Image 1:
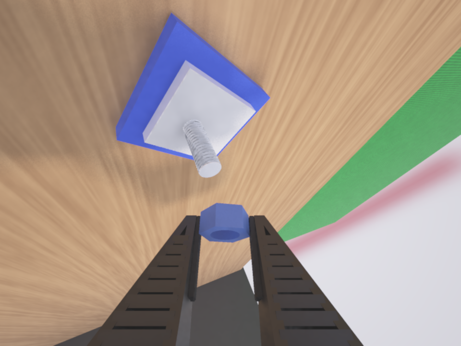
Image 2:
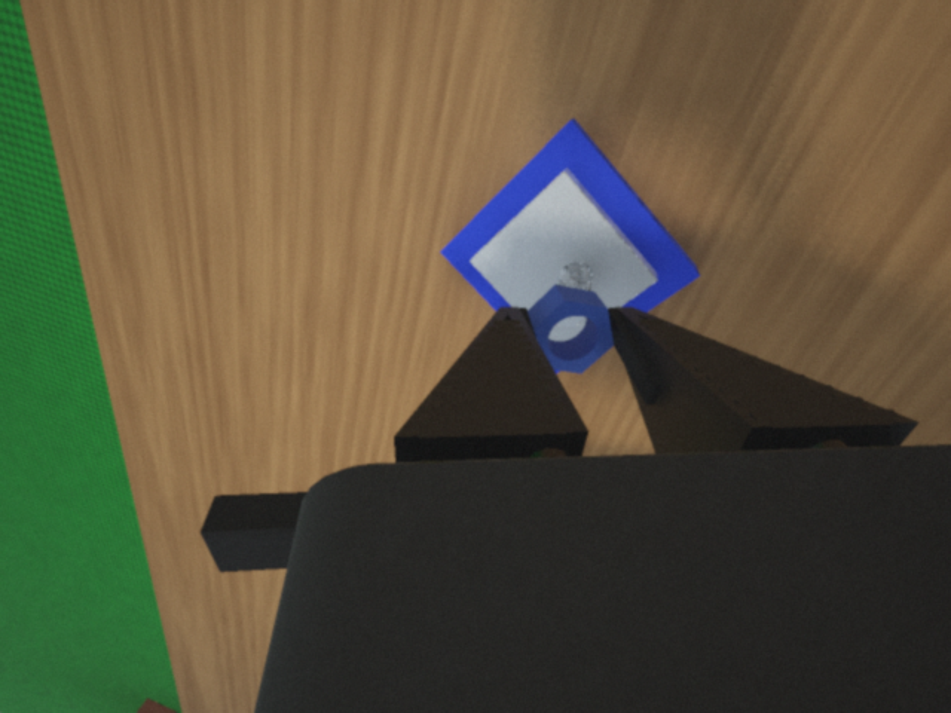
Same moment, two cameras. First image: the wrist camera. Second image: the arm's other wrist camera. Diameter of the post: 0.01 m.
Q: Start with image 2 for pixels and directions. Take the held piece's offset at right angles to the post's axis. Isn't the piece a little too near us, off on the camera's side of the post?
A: Yes

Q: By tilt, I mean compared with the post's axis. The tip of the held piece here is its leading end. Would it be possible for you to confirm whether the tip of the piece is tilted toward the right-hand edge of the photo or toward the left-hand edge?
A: It is tilted toward the left-hand edge.

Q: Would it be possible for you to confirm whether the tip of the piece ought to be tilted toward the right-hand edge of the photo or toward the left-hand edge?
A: It ought to be tilted toward the right-hand edge.

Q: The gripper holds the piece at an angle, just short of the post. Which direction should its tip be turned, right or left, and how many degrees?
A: Right, 21 degrees
